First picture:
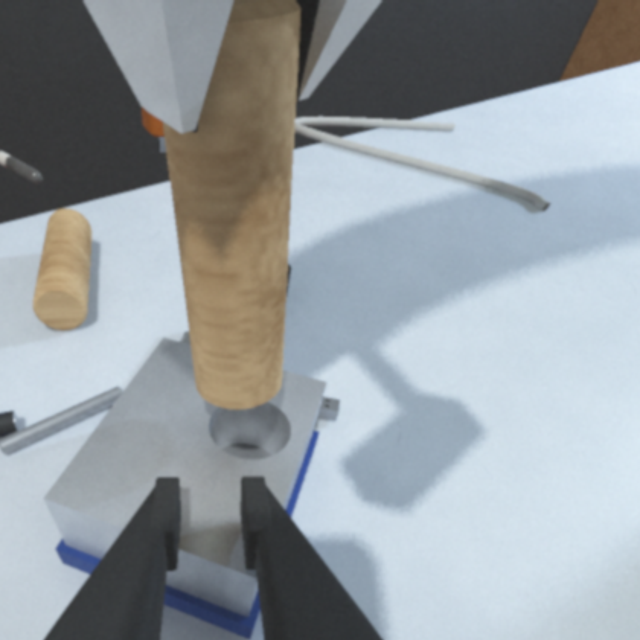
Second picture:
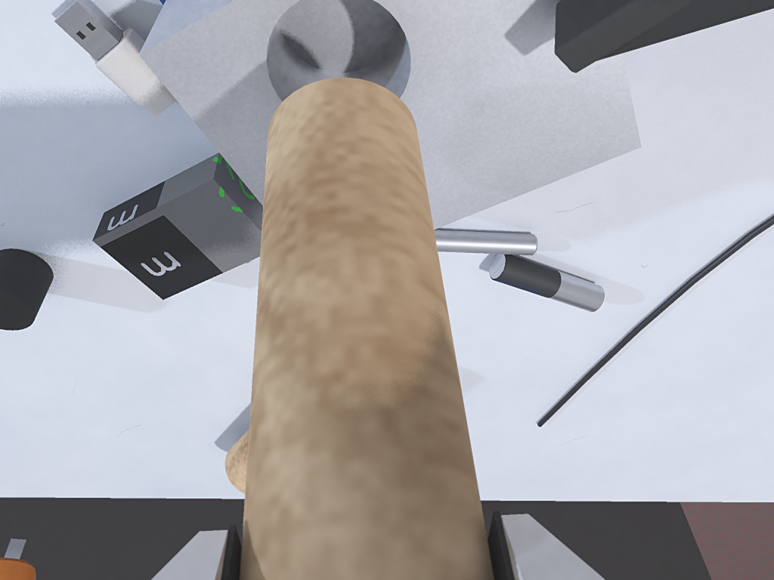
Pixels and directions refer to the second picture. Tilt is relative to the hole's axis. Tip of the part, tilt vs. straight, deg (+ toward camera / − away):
6.5°
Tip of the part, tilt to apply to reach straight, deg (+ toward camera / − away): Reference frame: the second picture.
-6.5°
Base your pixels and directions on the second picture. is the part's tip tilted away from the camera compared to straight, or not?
no
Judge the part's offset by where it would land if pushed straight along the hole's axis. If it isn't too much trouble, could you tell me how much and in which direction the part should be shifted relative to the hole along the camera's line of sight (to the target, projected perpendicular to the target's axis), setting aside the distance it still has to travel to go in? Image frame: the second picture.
7 mm toward the camera
